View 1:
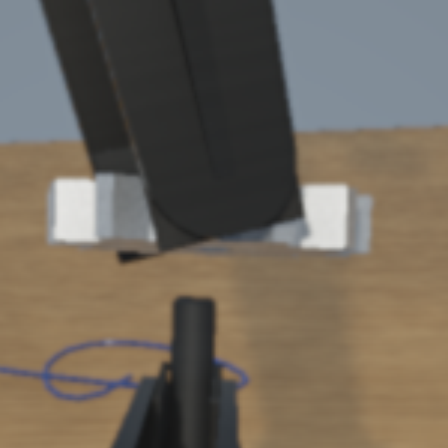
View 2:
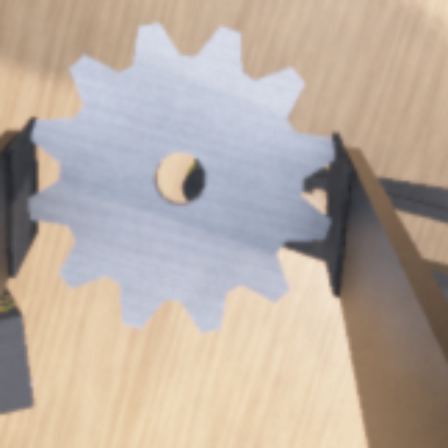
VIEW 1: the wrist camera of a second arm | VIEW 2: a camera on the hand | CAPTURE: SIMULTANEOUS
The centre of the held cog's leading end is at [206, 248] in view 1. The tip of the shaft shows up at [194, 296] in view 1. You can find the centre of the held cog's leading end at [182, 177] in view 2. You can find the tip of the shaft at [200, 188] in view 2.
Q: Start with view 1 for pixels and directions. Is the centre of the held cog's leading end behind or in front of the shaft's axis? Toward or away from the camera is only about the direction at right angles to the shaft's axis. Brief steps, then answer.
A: Leading end at [206, 248], shaft at [194, 296]
Gap along the axis ≈ 7.9 mm
Pushed straight on, it lands at [204, 297]
Its miss has a component of 0.2 px away from the viewer
Scale that way ≈ 0.06 px/mm
Offset = 0.2 / 0.06 = 3.3 mm
=> behind
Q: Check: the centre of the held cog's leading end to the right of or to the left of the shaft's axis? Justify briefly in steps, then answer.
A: Leading end at [206, 248], shaft at [194, 296]
Gap along the axis ≈ 7.9 mm
Pushed straight on, it lands at [204, 297]
Its miss has a component of 9.7 px to the right
Scale that way ≈ 6.15 px/mm
Offset = 9.7 / 6.15 = 1.6 mm
=> right
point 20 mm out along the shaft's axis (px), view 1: [199, 170]
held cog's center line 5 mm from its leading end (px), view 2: [181, 178]
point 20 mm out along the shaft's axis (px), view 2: [198, 194]
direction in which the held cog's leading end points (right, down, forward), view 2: [0.04, -0.06, 1.00]
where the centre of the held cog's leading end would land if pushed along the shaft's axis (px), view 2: [183, 175]
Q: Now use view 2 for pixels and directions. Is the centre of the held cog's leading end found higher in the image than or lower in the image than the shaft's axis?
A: higher
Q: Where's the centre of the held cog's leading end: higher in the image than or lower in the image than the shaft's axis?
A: higher
